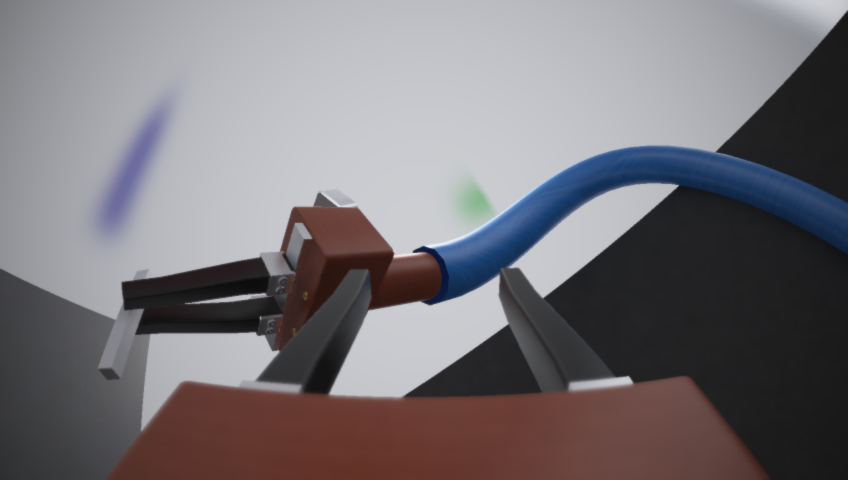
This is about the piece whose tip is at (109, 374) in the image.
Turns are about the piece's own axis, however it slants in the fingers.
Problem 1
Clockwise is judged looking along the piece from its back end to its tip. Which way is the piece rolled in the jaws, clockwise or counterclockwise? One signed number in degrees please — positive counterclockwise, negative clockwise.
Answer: -26.5
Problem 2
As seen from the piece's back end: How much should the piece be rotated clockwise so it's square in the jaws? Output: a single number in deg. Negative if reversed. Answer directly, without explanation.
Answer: -26.5
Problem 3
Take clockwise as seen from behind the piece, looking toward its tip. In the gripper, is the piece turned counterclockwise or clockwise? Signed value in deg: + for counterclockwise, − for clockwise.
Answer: -26.5
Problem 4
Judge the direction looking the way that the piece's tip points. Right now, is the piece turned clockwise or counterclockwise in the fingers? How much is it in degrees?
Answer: clockwise, 26.5°
